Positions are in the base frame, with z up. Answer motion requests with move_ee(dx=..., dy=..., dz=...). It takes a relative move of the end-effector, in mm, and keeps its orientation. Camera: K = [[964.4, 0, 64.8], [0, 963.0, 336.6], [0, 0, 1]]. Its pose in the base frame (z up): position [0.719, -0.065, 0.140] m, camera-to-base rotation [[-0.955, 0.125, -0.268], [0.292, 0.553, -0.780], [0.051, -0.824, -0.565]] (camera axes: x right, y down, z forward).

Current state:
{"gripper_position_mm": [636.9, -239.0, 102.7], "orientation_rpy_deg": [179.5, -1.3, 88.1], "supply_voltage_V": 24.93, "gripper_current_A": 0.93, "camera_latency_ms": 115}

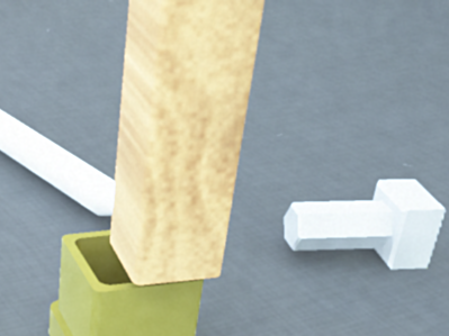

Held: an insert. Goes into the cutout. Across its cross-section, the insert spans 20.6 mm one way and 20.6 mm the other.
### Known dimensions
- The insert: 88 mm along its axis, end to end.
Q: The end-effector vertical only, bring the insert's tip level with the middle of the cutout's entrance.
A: move_ee(dx=0.0, dy=0.0, dz=-3.6)
